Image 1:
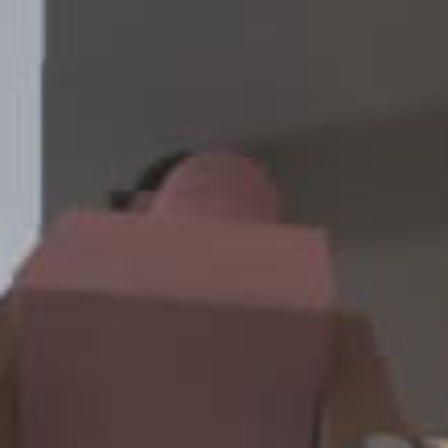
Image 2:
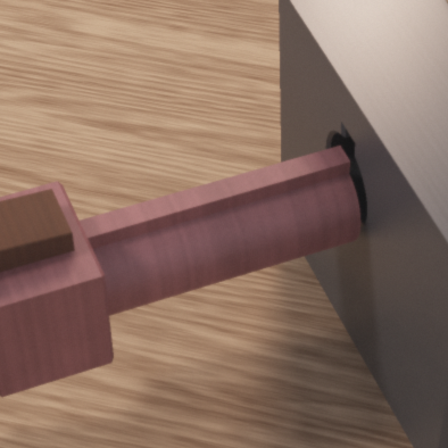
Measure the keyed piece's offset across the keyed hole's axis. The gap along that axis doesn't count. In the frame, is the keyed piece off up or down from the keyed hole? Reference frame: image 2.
down

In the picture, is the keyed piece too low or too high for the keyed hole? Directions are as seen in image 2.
It's too low in the picture.

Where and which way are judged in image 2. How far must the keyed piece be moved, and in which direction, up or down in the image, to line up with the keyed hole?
4.3 mm up

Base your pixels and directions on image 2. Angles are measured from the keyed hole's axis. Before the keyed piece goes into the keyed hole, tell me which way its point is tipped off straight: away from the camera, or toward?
Away

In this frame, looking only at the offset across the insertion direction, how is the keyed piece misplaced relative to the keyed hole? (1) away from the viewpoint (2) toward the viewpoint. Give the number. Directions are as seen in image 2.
1
